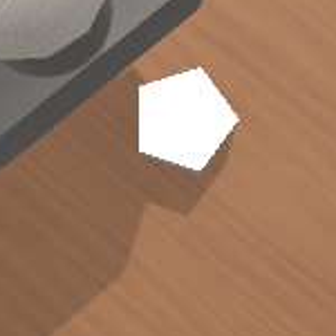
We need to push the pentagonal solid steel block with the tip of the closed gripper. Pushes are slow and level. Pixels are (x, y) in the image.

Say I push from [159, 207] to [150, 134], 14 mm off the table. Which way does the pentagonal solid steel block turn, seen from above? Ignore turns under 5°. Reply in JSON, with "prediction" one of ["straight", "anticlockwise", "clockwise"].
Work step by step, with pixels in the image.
In the image, it goes mostly up.
The center of mass is at [183, 121].
The push's line passes left of the center of mass.
Pushing up, left of the center of mass, turns it clockwise.
Answer: {"prediction": "clockwise"}
